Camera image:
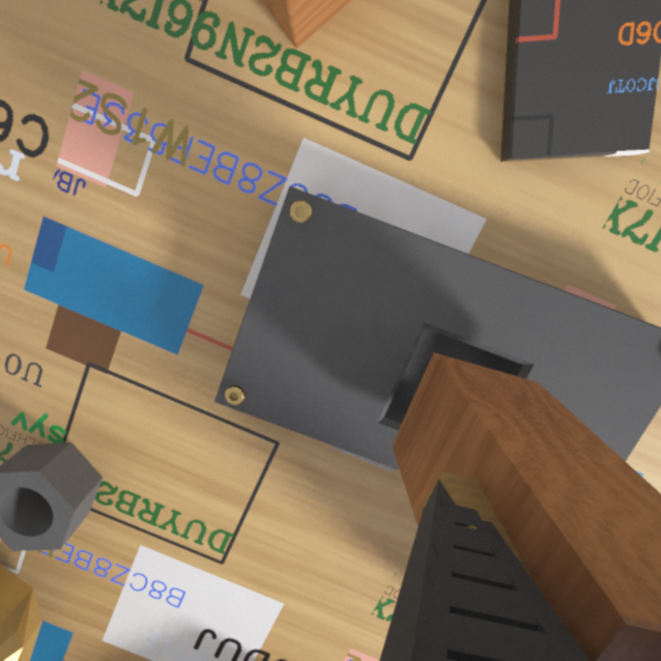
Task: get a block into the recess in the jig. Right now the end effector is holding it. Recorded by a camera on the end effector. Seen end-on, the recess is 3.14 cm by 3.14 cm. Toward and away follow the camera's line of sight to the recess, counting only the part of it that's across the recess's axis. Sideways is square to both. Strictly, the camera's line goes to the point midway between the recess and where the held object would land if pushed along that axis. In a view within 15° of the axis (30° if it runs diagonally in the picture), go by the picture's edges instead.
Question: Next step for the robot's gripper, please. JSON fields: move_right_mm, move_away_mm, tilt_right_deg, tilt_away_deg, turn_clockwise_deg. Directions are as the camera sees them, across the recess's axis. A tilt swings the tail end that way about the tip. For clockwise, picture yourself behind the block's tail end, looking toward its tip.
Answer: {"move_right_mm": 1.0, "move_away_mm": -0.7, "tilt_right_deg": 0, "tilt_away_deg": -7, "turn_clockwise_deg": 3}
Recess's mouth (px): [453, 394]
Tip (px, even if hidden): [462, 413]
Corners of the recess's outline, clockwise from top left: [426, 329], [526, 367], [478, 455], [384, 420]
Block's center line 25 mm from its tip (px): [509, 485]
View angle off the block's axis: 41°
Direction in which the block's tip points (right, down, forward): [-0.01, -0.30, 0.95]
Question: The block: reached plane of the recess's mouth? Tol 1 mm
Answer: No
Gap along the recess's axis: 0.93 cm
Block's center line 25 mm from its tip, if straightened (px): [502, 475]
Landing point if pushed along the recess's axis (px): [451, 397]
